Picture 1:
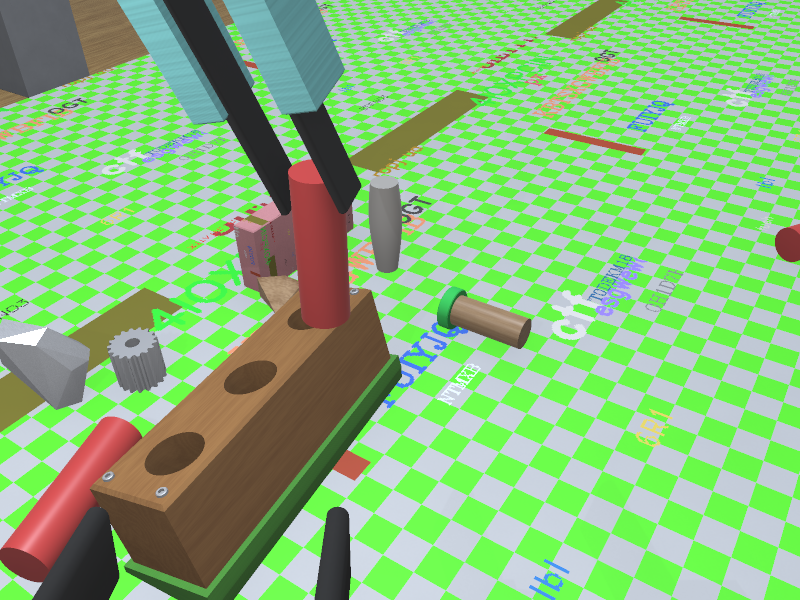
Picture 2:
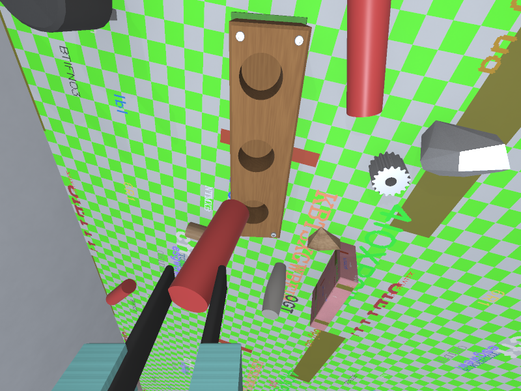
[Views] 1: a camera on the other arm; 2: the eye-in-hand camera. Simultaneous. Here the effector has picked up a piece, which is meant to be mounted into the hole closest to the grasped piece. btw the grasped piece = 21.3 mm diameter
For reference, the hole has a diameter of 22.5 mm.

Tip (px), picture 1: (326, 313)
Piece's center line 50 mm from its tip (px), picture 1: (319, 213)

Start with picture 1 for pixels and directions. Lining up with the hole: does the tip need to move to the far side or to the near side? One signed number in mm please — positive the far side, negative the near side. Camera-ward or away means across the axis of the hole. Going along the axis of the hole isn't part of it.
12.0
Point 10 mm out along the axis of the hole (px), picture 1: (305, 297)
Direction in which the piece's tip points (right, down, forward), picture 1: [-0.01, 0.81, 0.59]
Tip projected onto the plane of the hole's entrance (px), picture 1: (329, 323)
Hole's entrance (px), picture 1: (311, 315)
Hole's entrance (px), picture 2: (253, 212)
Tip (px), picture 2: (234, 211)
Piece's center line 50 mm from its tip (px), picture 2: (203, 269)
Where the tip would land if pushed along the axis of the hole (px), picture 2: (235, 206)

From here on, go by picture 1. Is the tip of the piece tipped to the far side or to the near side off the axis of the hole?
Far side

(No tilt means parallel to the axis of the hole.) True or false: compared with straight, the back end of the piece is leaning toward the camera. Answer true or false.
true

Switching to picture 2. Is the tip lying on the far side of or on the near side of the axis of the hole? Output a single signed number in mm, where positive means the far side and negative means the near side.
-3.9

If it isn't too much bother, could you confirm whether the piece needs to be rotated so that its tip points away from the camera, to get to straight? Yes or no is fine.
Yes

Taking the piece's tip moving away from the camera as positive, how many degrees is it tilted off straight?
-2°
